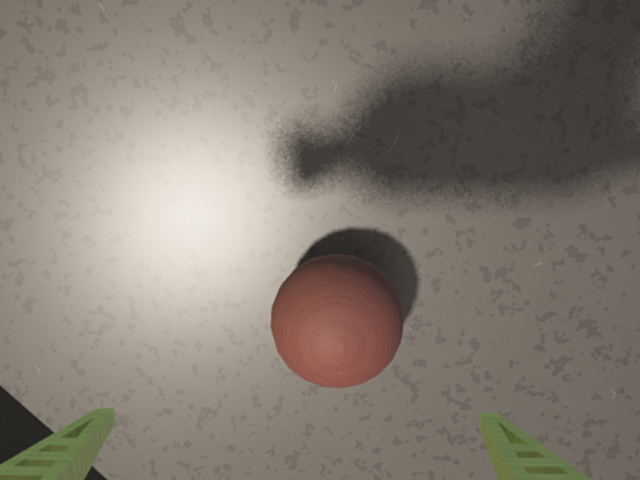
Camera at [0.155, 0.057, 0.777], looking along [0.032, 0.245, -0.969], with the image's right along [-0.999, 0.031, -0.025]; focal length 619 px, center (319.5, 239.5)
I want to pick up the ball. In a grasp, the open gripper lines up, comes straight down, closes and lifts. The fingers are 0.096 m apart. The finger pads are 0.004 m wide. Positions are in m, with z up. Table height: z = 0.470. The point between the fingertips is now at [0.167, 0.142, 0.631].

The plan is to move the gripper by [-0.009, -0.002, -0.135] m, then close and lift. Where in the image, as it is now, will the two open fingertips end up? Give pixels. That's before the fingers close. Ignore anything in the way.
[232, 264] and [435, 265]

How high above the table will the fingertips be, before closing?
0.026 m

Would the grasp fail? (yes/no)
yes
